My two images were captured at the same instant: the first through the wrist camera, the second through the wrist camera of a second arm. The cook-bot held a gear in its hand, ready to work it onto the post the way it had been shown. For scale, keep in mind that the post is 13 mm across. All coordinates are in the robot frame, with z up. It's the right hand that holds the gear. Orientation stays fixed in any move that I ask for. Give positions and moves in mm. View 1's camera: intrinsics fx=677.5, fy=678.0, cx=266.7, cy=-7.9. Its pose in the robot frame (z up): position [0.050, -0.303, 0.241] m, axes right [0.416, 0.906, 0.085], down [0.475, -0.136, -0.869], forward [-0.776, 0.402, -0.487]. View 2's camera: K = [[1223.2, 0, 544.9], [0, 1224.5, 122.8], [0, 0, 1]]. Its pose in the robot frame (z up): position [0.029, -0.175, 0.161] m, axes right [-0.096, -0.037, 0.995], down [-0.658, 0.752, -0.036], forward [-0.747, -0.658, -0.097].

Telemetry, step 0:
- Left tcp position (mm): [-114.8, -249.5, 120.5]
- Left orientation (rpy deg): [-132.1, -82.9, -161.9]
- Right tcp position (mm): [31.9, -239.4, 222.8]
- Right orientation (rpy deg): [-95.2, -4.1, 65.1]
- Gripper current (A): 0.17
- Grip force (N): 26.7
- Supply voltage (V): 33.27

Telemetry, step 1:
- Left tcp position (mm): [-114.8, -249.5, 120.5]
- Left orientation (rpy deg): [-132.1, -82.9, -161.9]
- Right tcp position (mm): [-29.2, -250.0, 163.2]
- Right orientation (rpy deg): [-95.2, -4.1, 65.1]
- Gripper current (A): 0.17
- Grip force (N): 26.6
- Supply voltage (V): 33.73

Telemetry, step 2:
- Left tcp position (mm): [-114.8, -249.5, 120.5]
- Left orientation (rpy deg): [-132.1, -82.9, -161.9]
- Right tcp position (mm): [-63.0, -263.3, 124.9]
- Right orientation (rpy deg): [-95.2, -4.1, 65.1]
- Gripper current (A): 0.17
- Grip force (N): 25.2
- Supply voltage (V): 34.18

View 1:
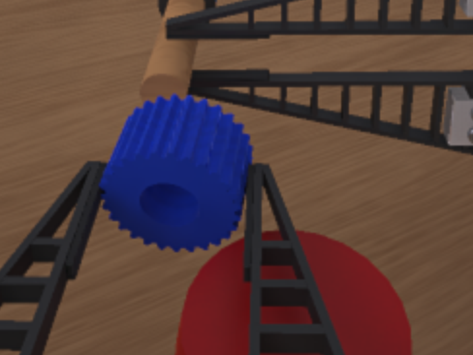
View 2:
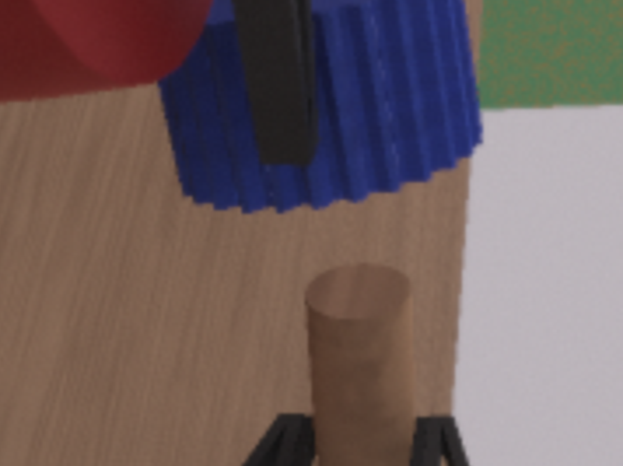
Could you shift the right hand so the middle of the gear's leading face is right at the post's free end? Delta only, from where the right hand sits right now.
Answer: [-24.2, 1.1, -2.4]
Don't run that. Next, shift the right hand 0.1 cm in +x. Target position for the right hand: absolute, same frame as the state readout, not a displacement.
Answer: [-62.0, -263.3, 124.9]
